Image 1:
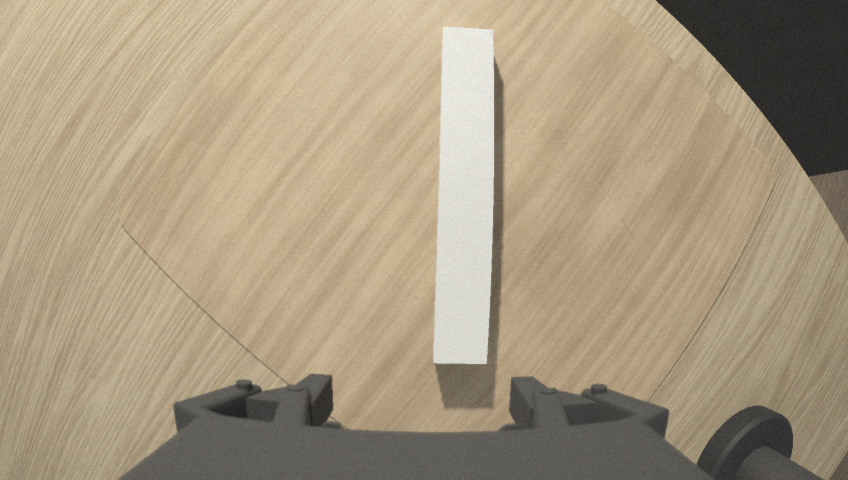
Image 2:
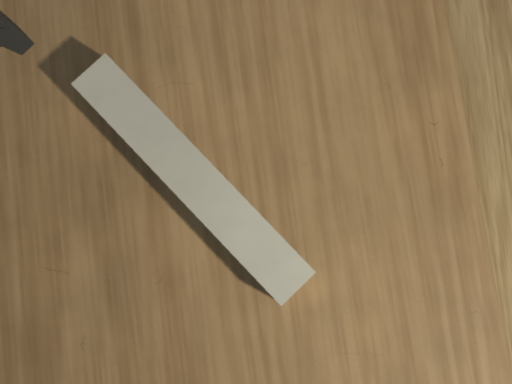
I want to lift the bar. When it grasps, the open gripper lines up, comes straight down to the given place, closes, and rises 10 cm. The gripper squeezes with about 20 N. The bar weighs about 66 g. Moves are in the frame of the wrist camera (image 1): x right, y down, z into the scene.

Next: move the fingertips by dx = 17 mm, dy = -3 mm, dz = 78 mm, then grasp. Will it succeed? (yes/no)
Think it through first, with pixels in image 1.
Open fingertips: [399, 332] and [512, 332]
Their height above the table: 18 mm
Way in: clear.
Between the pads: nothing. They close 3 mm short of it.
Answer: no

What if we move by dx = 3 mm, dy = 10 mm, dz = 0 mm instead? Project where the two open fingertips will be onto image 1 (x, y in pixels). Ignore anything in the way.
[344, 422] and [518, 423]

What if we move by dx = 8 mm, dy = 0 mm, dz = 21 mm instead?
[366, 373] and [520, 374]

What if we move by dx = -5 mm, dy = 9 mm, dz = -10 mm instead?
[311, 431] and [498, 436]

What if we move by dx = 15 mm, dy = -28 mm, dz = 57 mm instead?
[391, 287] and [518, 288]

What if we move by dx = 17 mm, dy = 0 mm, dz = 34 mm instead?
[393, 363] and [534, 362]

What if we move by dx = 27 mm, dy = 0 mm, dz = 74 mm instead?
[420, 339] and [534, 338]

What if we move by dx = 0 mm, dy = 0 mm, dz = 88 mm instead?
[368, 333] and [476, 334]
